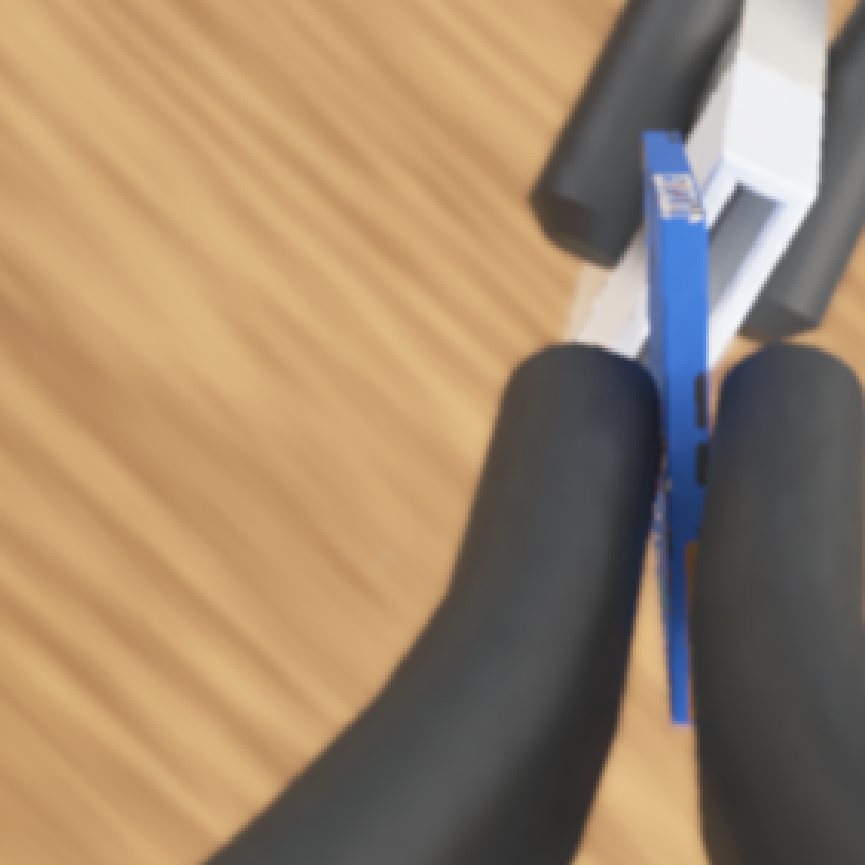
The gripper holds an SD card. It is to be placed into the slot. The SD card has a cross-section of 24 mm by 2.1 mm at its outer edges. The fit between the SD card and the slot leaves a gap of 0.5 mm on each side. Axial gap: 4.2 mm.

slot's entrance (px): [666, 349]
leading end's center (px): [664, 330]
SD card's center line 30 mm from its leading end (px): [687, 462]
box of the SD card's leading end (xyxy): [643, 131, 686, 526]
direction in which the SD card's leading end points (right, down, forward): [-0.12, -0.07, 0.99]
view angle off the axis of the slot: 33°
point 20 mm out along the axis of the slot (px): [632, 547]
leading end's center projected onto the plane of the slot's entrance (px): [671, 294]
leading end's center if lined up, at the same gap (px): [660, 387]
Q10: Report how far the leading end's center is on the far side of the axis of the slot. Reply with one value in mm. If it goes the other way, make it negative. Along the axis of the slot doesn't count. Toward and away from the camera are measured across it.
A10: -4
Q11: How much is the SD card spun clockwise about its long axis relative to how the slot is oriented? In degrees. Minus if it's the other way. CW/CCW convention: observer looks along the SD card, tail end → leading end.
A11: -28
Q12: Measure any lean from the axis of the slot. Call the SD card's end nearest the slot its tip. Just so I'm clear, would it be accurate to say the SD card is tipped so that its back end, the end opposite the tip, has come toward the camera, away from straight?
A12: Yes
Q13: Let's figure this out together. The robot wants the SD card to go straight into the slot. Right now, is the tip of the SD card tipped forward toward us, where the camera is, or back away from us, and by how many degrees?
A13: Back away from us, 21 degrees.
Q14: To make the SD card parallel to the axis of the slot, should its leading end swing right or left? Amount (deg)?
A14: right, 4°
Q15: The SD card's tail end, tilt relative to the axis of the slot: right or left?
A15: right
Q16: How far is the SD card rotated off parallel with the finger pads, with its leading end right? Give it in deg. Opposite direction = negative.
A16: -8
